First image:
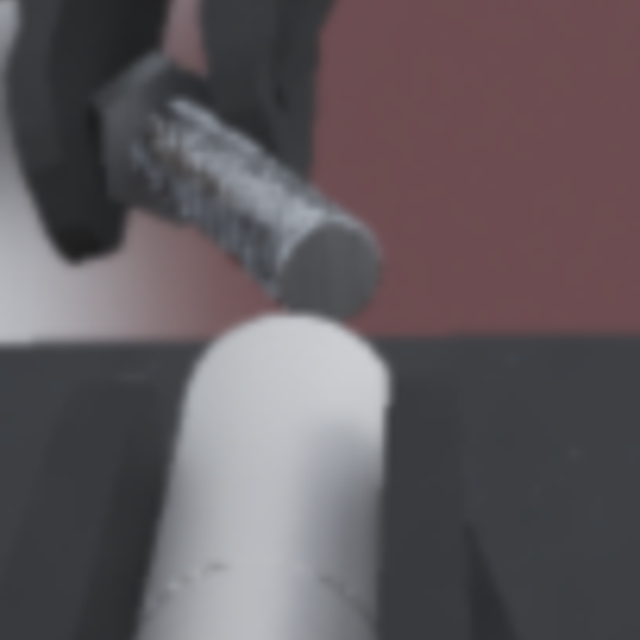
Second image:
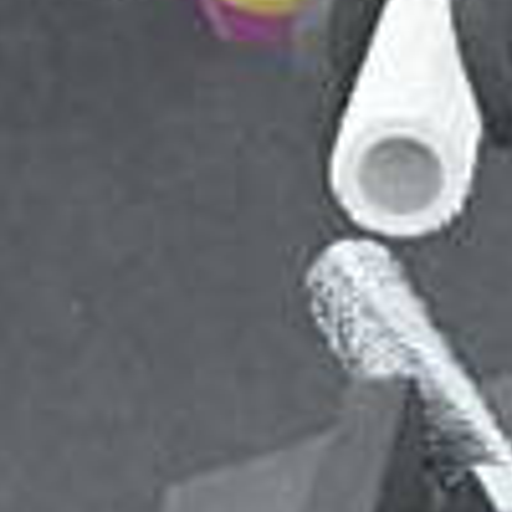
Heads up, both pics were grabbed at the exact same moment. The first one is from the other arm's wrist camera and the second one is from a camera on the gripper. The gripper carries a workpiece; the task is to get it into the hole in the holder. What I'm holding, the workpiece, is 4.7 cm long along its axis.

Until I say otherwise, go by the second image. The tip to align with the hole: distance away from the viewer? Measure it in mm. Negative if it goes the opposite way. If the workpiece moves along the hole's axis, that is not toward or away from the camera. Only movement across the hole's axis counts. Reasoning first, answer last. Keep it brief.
The second image: tip at [352, 282], hole at [400, 176]
The first image: tip at [330, 273], hole at [291, 411]
Let g be the gap along the axis, d the offset away from the second image's camera, and s the offset to the right in the second image
s ≈ -1.5 mm
In the second image it looks 9.5 mm out along the axis: 0.43 g + 0.9 d + 0.01 s = 9.5
In the first image it looks 9.6 mm out along the axis: 0.43 g - 0.67 d - 0.6 s = 9.6
Solving: g = 21.0 mm, d = 0.5 mm
Final answer: -0.5
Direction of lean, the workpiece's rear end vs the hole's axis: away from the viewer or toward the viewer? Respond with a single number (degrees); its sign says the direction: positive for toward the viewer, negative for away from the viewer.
7
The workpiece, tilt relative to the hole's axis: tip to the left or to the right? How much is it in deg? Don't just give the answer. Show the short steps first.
Tip at [352, 282]
30 mm back along its center line: [457, 464]
If it were straight, that would be at [294, 485]
The difference has a component of 151.8 px to the right
At about 14.45 px/mm, that's 151.8 / 14.45 = 10.5 mm
Its rear end leans asin(10.5 / 30) = 20° that way, so its tip points to the left
Final answer: 20 deg left
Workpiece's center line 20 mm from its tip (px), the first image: [247, 205]
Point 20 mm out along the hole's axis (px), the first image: [306, 283]
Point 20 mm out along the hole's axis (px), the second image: [373, 275]
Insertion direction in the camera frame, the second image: [0.03, -0.33, 0.94]
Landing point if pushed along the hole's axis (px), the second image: [382, 177]
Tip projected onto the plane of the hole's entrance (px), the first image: [317, 405]
